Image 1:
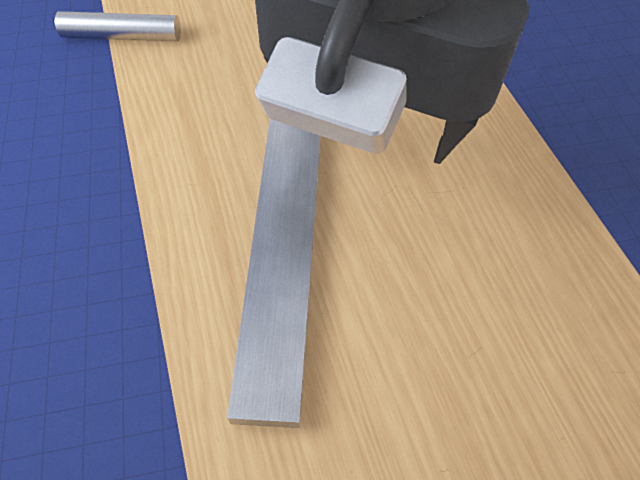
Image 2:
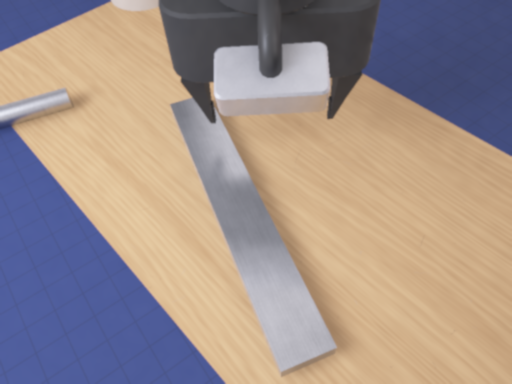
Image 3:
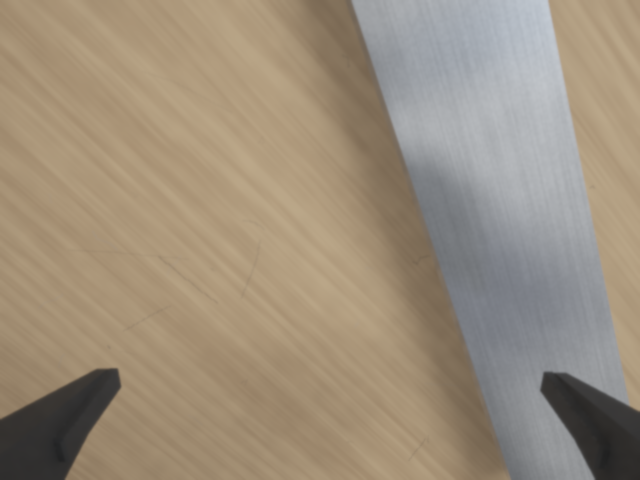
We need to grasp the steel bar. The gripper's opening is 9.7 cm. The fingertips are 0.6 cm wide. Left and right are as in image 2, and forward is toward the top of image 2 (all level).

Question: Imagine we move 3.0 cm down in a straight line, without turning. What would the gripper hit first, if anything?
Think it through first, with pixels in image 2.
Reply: Path of the gripper's tip: (271, 119) to (271, 143)
Height above the table: 3.8 cm to 0.8 cm
After 2.6 cm, a finger hits the steel bar at (217, 143).
Answer: The steel bar
